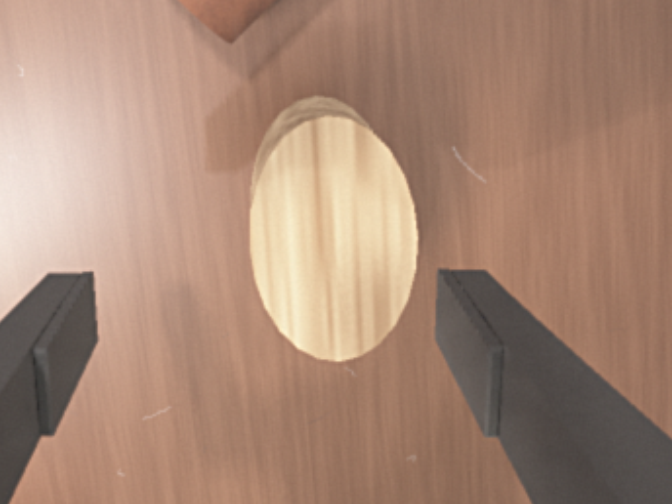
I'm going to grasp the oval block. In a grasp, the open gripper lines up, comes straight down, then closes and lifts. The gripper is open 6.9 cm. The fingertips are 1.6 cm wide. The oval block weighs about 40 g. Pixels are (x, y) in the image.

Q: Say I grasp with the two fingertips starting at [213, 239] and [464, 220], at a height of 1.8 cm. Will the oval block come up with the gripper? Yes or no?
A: Yes
